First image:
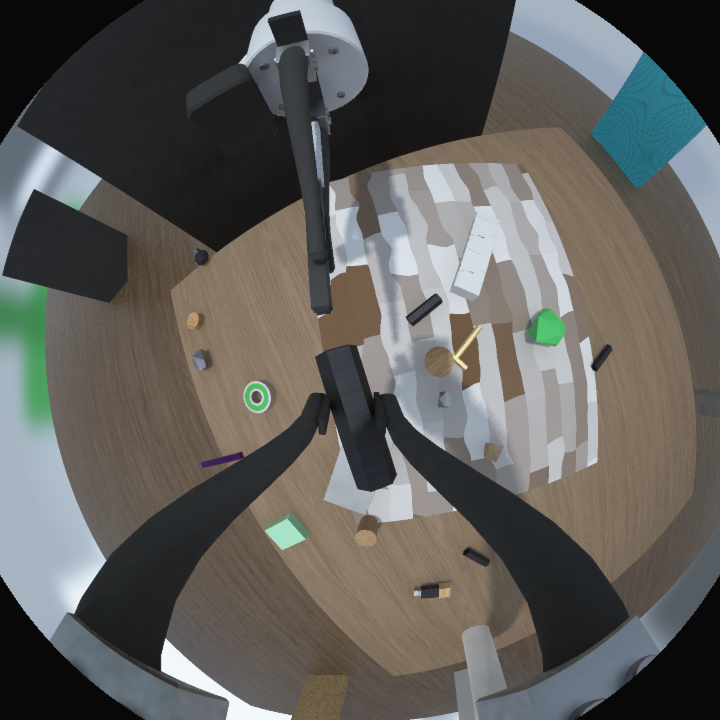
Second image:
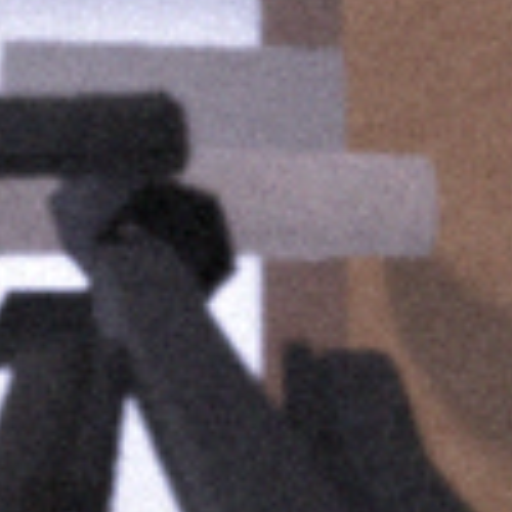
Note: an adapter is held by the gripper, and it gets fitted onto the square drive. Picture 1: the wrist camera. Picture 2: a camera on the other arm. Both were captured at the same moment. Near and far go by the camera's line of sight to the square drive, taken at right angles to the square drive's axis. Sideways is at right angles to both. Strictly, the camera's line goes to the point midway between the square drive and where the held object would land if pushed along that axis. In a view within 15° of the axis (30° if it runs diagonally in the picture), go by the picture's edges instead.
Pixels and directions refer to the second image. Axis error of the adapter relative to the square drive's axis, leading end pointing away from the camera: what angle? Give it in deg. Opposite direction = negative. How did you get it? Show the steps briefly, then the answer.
Leading end at (165, 254)
30 mm back along its center line: (122, 224)
If it were straight, that would be at (117, 178)
The difference has a component of 41.3 px away from the camera
At about 8.36 px/mm, that's 41.3 / 8.36 = 4.9 mm
Its tail end leans asin(4.9 / 30) = 9° that way, so its leading end points toward the camera
Answer: -9

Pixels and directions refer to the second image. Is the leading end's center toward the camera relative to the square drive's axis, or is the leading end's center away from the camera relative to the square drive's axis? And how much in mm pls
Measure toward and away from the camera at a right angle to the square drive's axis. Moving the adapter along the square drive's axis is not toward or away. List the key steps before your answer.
The second image: leading end at (165, 254), square drive at (129, 275)
The first image: leading end at (335, 350), square drive at (322, 313)
Let g be the gap along the axis, d the offset away from the second image's camera, and s the offset to the right in the second image
s ≈ 3.6 mm
In the second image it looks 0.2 mm out along the axis: 0.34 g - 0.94 d + 0.04 s = 0.2
In the first image it looks 13.2 mm out along the axis: 0.96 g + 0.08 d + 0.27 s = 13.2
Solving: g = 12.4 mm, d = 4.4 mm
Answer: 4.4 mm away

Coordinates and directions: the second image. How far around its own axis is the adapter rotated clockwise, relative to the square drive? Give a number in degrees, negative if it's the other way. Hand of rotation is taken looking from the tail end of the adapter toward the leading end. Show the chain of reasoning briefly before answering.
Across its leading end, its midline runs from (98, 275) to (231, 232)
Matched to the square drive, that would run from (95, 258) to (234, 250)
So it's rolled about 15° clockwise
Answer: 15

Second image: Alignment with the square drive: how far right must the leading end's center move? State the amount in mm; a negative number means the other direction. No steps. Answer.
-3.6
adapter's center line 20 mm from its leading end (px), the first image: (353, 406)
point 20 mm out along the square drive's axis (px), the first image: (328, 372)
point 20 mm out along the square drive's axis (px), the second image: (97, 213)
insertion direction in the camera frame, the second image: [0.21, 0.25, -0.94]
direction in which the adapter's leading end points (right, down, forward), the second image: [0.19, 0.08, -0.98]
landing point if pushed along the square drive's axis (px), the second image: (192, 296)
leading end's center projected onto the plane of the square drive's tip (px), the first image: (332, 316)

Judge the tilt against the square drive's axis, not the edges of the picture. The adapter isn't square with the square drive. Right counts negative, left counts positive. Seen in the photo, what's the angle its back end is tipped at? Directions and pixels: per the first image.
-10°

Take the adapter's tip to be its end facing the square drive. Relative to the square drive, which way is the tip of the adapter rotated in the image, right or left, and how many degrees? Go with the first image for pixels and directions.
Left, 10 degrees
